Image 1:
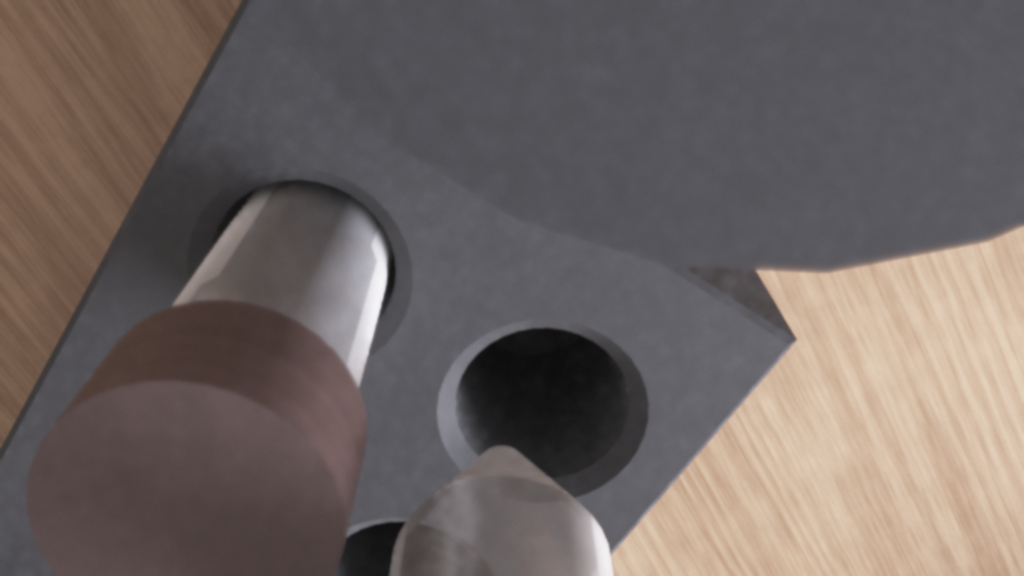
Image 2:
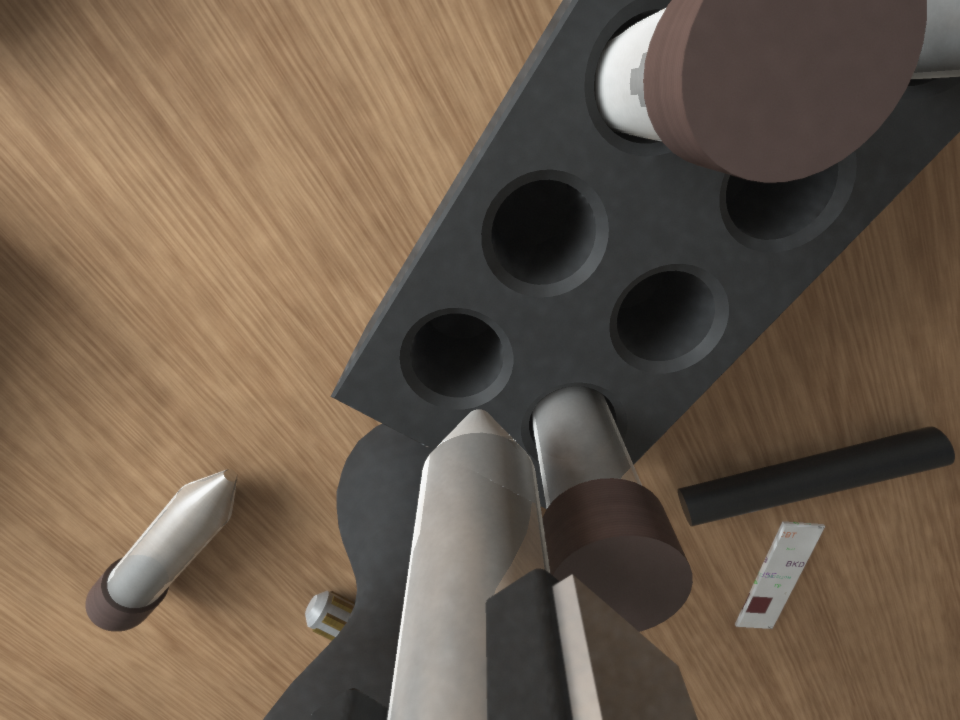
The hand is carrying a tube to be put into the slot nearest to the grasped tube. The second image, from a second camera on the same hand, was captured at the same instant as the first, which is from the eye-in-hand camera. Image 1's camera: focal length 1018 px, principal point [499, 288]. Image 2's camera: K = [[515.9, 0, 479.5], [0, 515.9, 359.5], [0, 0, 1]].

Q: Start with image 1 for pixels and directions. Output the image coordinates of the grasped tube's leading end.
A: [501, 466]
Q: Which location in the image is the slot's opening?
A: [542, 414]
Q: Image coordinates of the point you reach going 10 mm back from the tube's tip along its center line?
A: [501, 524]
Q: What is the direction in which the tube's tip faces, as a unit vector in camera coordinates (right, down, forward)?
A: [0.00, -0.37, 0.93]
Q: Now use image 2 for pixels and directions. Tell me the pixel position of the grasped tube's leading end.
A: [478, 419]
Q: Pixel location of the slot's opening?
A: [456, 361]
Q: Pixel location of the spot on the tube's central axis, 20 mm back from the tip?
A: [478, 493]
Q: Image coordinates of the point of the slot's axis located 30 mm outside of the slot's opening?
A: [449, 443]
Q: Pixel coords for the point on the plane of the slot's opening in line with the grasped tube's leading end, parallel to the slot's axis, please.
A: [478, 377]
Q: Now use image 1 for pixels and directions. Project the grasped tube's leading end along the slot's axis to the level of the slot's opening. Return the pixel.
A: [501, 384]
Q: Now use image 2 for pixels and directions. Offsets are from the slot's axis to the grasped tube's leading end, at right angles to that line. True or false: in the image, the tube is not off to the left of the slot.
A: True
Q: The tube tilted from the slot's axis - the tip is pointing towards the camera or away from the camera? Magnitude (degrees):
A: 2° towards
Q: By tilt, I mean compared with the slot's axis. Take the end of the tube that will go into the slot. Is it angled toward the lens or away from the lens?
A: Toward the lens
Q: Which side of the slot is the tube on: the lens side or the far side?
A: the far side
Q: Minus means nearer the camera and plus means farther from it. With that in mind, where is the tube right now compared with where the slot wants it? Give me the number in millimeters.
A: +3.8 mm
